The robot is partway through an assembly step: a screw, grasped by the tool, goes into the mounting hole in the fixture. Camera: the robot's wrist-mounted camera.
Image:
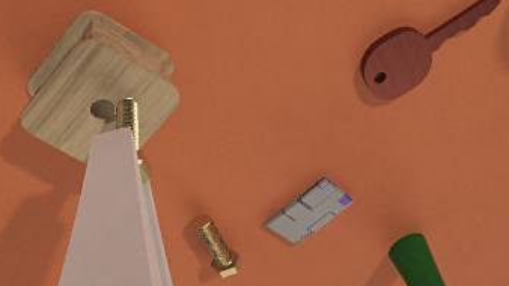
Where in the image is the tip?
(127, 106)

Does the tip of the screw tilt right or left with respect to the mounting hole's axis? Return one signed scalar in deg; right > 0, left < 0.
2

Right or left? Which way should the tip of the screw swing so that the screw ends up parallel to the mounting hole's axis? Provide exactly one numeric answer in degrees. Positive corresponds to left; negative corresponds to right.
2

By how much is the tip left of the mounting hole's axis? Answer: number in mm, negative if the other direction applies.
-6.2

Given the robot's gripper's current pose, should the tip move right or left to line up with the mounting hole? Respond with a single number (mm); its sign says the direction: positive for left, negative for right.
6.2

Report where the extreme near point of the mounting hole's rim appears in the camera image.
(102, 101)

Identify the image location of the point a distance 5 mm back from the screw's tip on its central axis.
(127, 117)

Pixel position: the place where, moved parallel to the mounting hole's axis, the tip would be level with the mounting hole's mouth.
(127, 103)

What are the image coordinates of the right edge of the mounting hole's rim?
(116, 111)

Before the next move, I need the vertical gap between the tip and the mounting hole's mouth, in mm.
1.1 mm

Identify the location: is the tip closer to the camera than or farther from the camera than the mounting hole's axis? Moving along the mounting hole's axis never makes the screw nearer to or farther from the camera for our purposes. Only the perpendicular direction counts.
Closer

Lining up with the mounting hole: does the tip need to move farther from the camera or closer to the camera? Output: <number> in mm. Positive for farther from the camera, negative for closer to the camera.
2.2
